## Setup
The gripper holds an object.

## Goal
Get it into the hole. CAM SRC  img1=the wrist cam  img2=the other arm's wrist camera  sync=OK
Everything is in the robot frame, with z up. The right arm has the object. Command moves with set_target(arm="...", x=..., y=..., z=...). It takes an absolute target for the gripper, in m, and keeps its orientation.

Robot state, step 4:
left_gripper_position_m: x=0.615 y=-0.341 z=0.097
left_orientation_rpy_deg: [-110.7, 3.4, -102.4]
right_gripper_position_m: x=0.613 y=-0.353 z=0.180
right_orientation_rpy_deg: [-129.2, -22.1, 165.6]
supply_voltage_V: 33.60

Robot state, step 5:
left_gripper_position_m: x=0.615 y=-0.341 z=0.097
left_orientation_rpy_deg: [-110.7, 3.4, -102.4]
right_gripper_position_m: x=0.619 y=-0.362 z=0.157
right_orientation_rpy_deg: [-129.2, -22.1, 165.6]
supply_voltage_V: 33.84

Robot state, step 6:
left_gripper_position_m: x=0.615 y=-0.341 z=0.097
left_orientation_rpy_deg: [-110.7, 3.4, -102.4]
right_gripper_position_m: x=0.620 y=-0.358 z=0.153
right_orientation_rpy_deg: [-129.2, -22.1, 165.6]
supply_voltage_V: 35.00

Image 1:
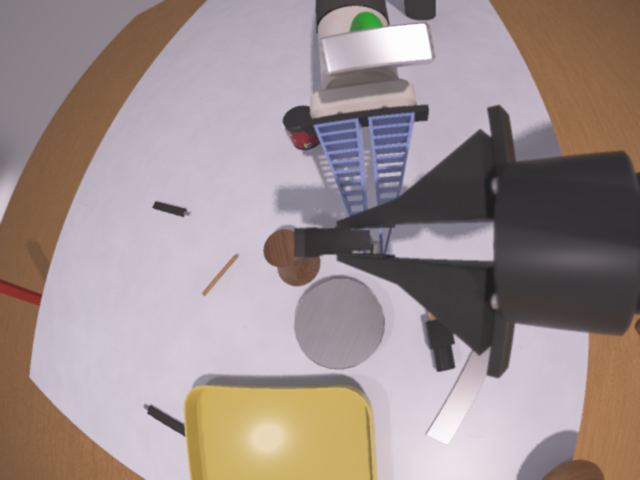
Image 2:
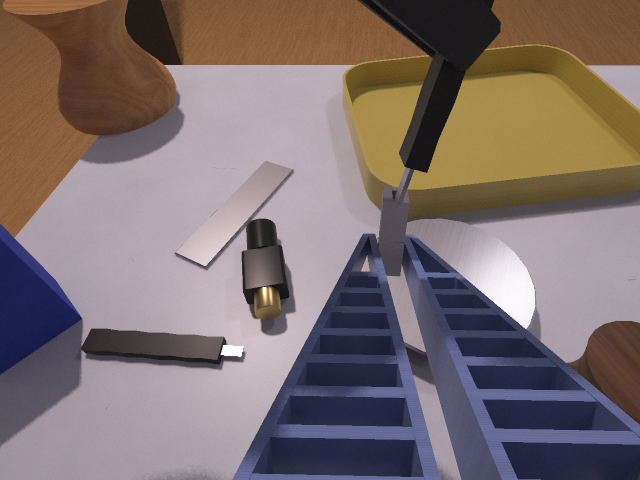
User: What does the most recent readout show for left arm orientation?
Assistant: [-110.7, 3.4, -102.4]
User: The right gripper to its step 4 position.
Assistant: set_target(arm="right", x=0.613, y=-0.353, z=0.180)
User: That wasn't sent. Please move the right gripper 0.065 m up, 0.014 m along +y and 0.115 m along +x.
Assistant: set_target(arm="right", x=0.735, y=-0.344, z=0.218)
